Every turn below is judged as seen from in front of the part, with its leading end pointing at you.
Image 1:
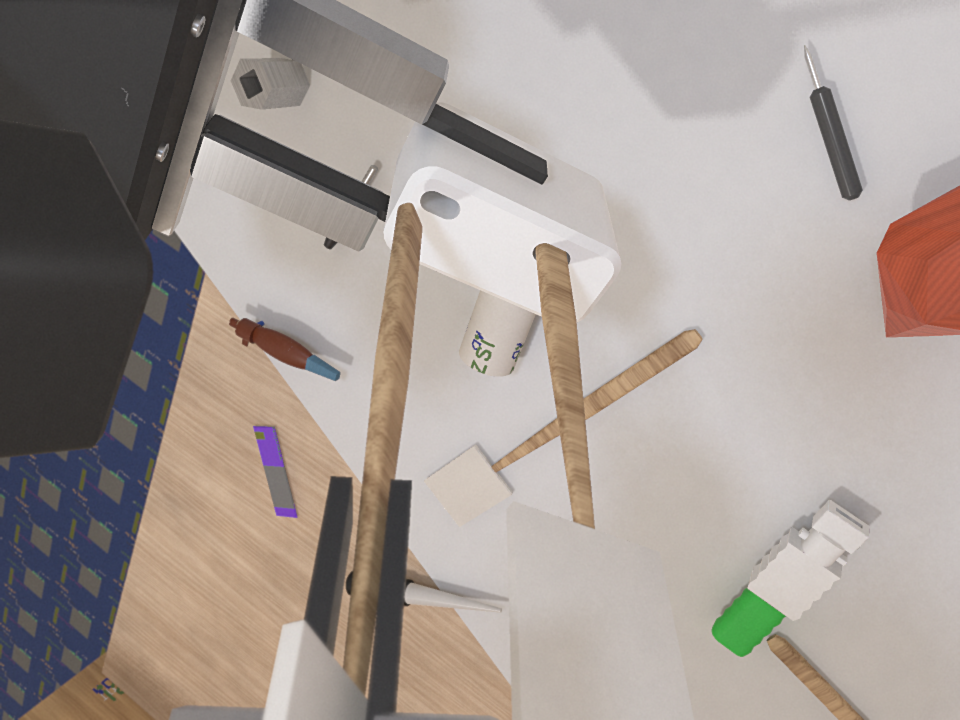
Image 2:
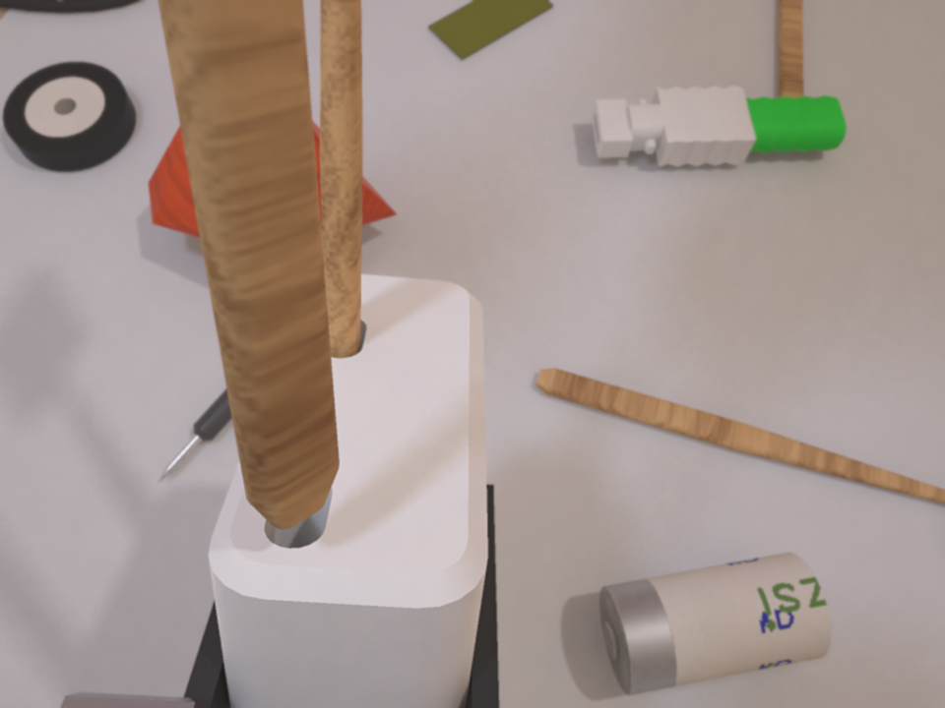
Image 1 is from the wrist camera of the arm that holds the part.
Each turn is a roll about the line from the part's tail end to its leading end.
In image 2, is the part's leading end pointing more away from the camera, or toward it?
away

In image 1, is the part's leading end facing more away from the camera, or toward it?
away

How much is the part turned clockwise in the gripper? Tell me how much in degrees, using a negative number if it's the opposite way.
24
